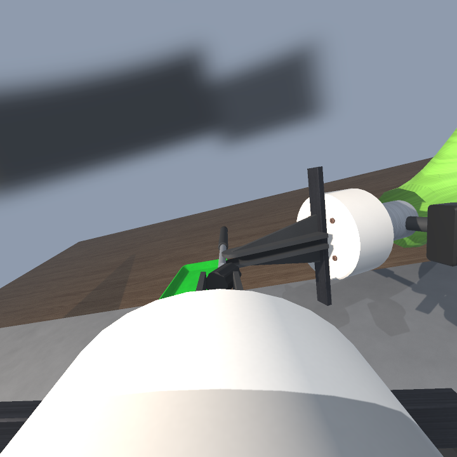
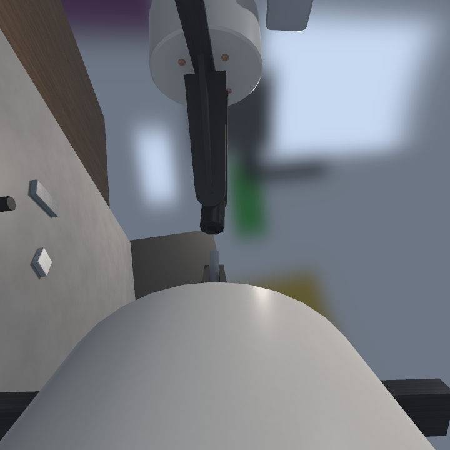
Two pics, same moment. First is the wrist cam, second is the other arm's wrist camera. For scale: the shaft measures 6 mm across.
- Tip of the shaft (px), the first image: (222, 266)
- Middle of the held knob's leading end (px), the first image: (230, 273)
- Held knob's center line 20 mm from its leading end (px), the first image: (217, 283)
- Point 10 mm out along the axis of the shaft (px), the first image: (221, 270)
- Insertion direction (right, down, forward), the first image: [-0.01, -0.16, 0.99]
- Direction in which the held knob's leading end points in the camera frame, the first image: [0.42, -0.15, 0.90]
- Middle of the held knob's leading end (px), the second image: (212, 228)
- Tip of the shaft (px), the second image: (214, 251)
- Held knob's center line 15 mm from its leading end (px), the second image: (213, 210)
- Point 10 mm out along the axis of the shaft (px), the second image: (214, 236)
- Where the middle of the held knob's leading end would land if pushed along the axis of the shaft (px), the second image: (212, 250)
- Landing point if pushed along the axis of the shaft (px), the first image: (230, 267)

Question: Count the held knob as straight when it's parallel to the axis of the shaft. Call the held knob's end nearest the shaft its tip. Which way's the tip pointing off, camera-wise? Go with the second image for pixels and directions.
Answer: Toward the camera.

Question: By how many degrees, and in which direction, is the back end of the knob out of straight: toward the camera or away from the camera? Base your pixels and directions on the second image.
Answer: 25°, away from the camera

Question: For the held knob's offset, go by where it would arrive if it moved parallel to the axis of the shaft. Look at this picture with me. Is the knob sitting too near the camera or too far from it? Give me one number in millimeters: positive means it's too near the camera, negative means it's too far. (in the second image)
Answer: +6.2 mm

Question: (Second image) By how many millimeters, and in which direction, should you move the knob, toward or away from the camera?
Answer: 6.2 mm away from the camera
